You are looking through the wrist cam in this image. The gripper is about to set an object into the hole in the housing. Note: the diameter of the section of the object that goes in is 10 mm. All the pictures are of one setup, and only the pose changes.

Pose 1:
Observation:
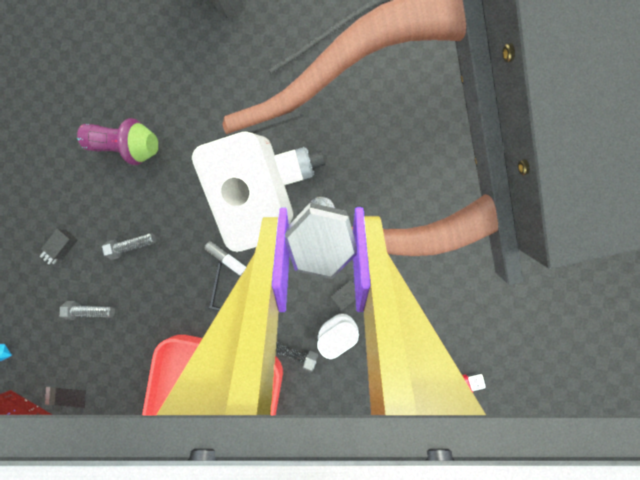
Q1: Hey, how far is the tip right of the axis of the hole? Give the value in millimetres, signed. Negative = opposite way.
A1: 31.5
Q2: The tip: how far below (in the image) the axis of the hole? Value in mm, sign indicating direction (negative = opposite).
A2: 6.1
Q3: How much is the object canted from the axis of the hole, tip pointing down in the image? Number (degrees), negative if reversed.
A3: -1
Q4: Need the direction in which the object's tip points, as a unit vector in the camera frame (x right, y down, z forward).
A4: [0.00, -0.28, 0.96]

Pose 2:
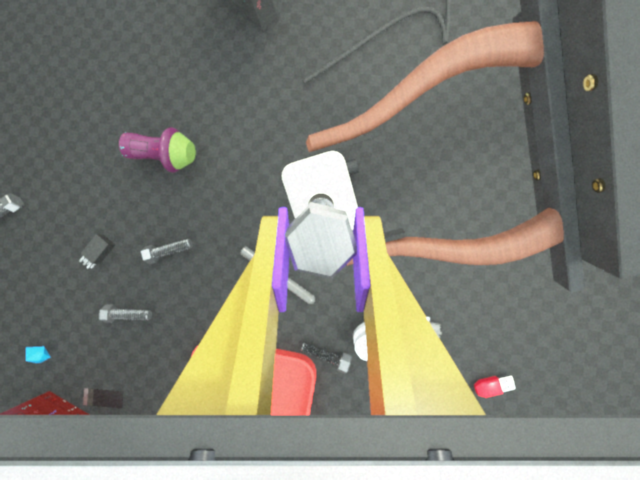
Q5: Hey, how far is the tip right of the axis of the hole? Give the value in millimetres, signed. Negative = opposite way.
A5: 0.0
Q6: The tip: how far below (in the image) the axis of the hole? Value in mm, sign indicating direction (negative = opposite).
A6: 0.0
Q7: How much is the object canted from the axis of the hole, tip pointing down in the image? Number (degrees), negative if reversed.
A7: 0
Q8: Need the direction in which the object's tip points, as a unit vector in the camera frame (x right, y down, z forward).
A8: [0.00, -0.27, 0.96]

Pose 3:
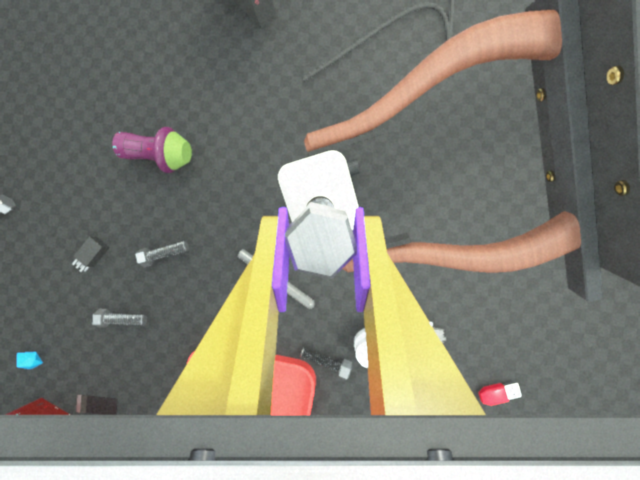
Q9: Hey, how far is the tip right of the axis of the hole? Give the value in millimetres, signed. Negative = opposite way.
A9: 0.3
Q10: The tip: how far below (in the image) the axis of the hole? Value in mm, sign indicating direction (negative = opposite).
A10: 0.1
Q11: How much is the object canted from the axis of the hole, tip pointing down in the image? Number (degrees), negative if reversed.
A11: 0
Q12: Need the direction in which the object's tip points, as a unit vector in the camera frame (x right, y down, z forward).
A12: [0.00, -0.27, 0.96]

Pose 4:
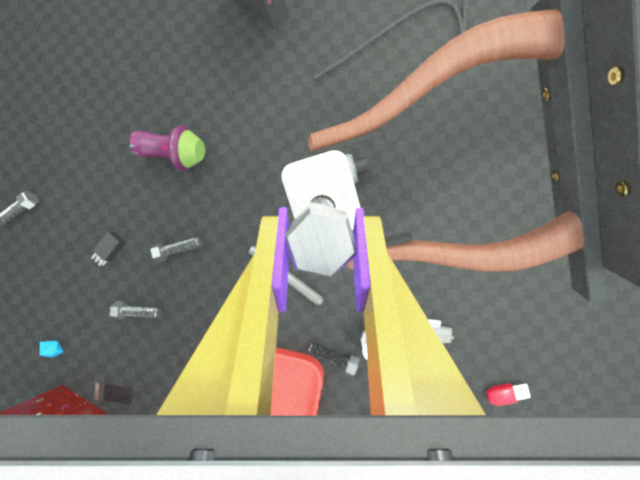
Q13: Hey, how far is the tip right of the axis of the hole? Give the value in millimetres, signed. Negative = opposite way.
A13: -0.2
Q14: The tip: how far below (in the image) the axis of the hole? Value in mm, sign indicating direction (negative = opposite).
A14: 0.1
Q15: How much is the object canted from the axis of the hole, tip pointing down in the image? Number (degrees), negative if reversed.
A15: 0
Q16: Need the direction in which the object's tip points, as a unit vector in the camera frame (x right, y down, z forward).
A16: [0.00, -0.27, 0.96]

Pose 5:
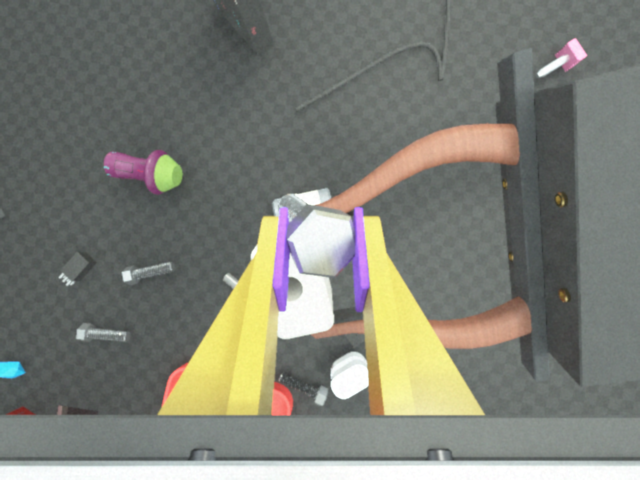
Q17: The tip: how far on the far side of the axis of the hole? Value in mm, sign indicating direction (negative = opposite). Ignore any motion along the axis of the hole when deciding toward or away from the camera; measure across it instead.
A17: -31.4
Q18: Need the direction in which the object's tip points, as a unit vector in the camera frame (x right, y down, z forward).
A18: [-0.25, -0.31, 0.92]
